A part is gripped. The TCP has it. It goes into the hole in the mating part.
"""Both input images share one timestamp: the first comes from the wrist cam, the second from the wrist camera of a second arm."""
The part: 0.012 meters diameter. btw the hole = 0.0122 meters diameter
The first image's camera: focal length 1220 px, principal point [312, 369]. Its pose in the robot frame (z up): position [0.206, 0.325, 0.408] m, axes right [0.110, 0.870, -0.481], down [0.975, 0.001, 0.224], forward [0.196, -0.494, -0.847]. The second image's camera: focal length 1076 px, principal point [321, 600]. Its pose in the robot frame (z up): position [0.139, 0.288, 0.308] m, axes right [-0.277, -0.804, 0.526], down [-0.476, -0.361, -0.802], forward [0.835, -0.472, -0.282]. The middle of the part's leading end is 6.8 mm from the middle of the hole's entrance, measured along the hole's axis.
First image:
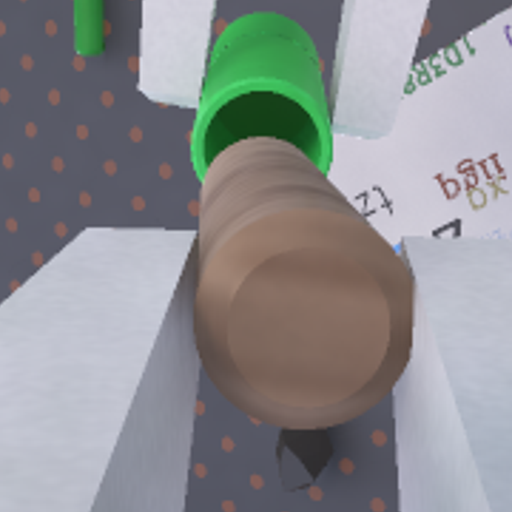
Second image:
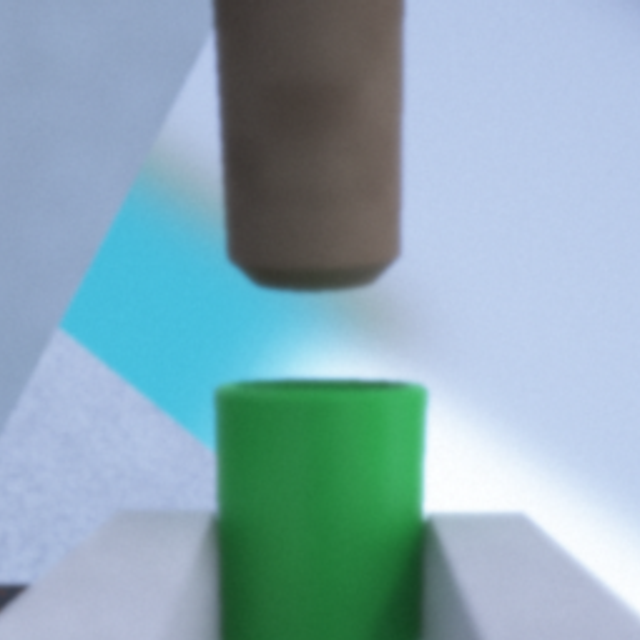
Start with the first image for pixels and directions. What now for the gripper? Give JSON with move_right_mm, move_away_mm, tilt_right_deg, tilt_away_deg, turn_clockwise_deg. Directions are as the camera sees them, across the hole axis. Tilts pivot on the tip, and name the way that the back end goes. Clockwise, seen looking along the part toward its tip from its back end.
{"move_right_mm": -0.1, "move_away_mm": -3.0, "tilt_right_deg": -3, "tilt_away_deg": 10, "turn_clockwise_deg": 0}

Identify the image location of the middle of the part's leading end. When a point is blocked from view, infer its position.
[261, 196]

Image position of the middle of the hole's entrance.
[262, 149]

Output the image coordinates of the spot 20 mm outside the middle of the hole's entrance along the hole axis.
[260, 207]

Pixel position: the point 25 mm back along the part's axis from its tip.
[274, 232]

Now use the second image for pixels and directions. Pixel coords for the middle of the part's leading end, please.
[314, 281]

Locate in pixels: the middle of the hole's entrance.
[321, 384]

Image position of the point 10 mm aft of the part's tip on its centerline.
[311, 123]

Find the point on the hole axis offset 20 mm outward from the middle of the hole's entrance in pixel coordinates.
[321, 64]

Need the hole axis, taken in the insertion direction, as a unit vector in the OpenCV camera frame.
[0.00, 0.96, 0.27]

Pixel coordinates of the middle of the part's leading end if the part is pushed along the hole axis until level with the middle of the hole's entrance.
[314, 381]

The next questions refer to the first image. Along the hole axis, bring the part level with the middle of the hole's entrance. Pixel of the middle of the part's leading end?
[262, 177]

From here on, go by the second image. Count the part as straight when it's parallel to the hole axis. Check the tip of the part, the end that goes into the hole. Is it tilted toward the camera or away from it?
Away from it

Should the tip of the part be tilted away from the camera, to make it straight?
No
